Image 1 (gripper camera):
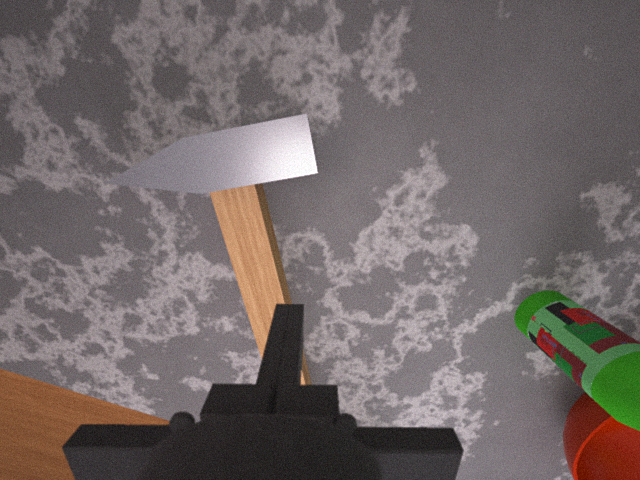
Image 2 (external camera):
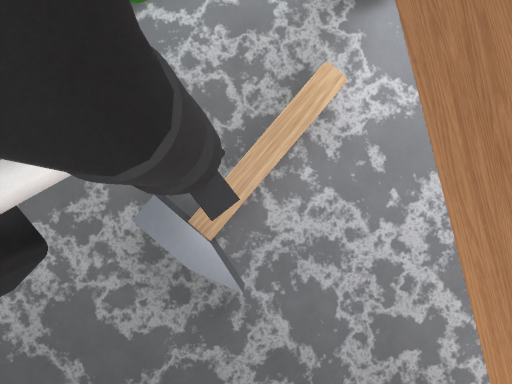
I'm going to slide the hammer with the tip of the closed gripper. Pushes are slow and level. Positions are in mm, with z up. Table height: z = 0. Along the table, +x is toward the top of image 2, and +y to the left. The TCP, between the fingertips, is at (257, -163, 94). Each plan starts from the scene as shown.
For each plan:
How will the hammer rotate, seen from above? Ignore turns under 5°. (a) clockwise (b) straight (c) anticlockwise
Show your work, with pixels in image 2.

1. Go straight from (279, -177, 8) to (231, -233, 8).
Center of mass: (195, 231)
Path: (226, 145) to (283, 194)
Looking along the push, its line passes 83 mm left of the center of mass.
Pushing on the left turns it clockwise.
Answer: a

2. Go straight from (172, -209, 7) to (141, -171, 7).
Center of mass: (195, 231)
Path: (258, 252) to (220, 284)
Looking along the push, its line passes 57 mm left of the center of mass.
Pushing on the left turns it clockwise.
Answer: a

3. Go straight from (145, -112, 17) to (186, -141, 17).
Center of mass: (195, 231)
Path: (158, 283) to (188, 240)
The line of the push goes through the center of mass.
That leaves almost no lever to turn it.
Answer: b

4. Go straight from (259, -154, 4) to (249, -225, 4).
Center of mass: (195, 231)
Path: (204, 166) to (274, 176)
Looking along the push, its line passes 64 mm left of the center of mass.
Pushing on the left turns it clockwise.
Answer: a

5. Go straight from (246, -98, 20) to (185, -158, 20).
Center of mass: (195, 231)
Path: (142, 179) to (205, 242)
Looking along the push, its line passes 1 mm left of the center of mass.
That leaves almost no lever to turn it.
Answer: b
